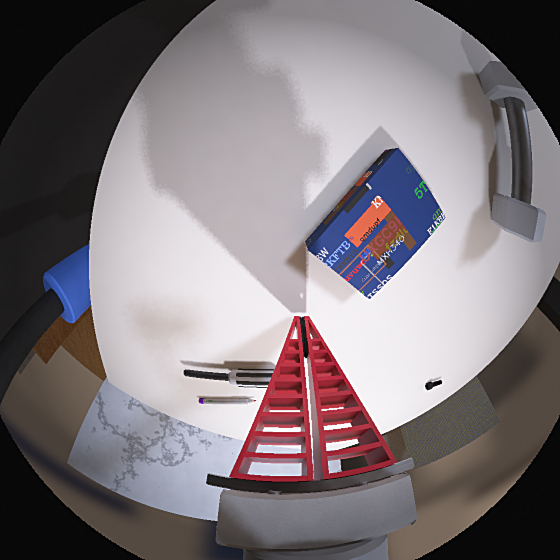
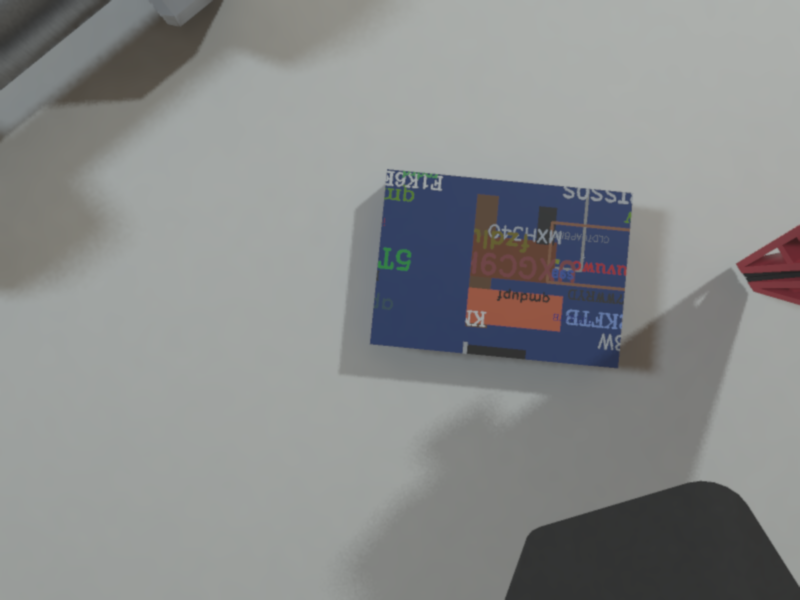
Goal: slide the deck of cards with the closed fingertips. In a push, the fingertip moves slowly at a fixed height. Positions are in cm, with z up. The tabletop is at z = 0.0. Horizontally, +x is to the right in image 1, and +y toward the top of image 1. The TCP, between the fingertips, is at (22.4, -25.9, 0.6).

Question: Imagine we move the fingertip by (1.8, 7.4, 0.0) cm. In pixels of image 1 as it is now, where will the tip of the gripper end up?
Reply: (336, 228)

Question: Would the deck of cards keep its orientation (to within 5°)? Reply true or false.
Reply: false

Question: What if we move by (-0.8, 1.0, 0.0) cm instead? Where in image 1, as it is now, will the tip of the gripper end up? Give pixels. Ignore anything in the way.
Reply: (292, 309)
